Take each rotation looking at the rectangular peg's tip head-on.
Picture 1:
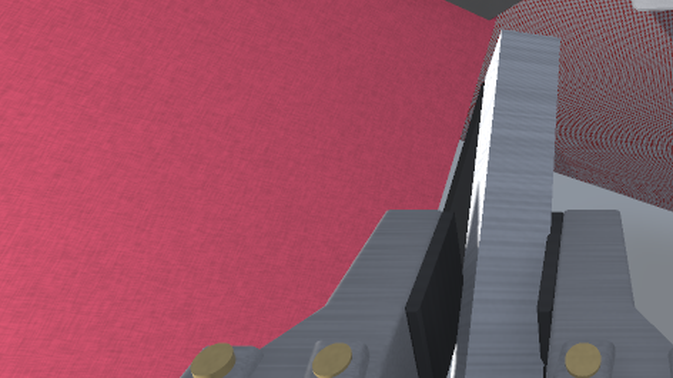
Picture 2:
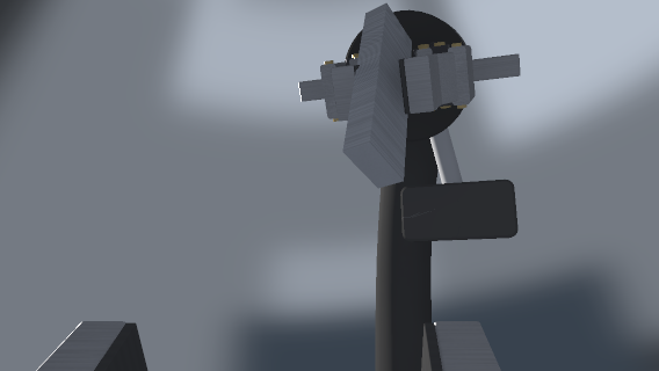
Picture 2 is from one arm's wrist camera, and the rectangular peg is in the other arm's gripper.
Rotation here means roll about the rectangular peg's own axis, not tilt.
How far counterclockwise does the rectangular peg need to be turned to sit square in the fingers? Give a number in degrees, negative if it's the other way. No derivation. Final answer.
-18
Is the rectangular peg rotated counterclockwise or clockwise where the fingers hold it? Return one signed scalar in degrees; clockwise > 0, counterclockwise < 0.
-18
